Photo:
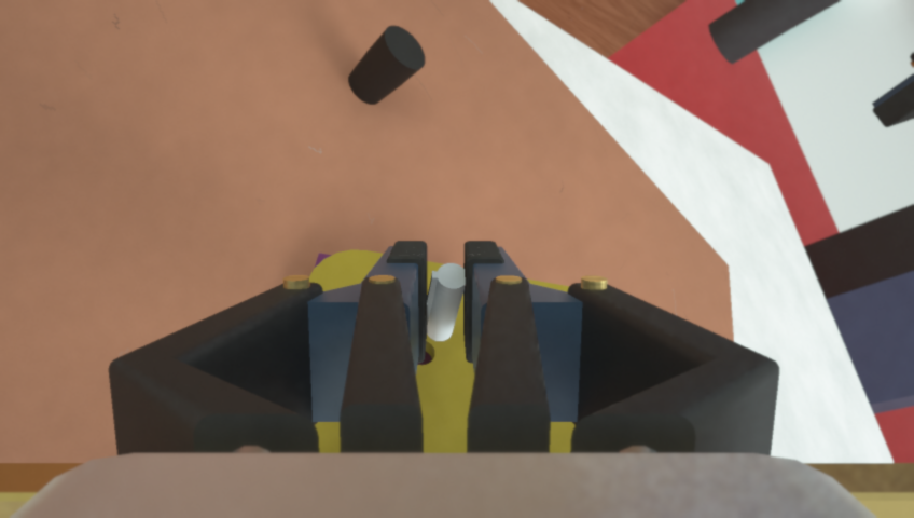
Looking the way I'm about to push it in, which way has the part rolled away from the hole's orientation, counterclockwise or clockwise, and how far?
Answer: Counterclockwise, 7°.
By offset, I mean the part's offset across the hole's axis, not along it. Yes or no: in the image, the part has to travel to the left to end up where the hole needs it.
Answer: Yes
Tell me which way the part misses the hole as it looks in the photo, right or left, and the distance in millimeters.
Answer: Right, 3.5 millimeters
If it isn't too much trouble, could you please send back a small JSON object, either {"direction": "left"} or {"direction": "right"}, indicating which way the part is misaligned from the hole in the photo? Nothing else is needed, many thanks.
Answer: {"direction": "right"}
